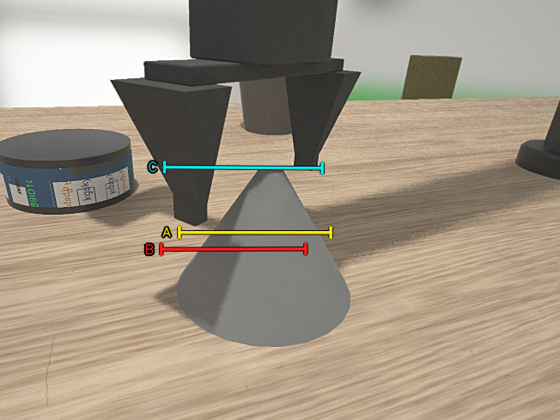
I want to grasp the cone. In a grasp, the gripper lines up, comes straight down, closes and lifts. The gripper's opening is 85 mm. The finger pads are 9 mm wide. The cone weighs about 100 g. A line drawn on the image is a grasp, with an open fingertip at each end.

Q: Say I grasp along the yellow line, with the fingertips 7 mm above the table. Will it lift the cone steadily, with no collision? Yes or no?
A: No
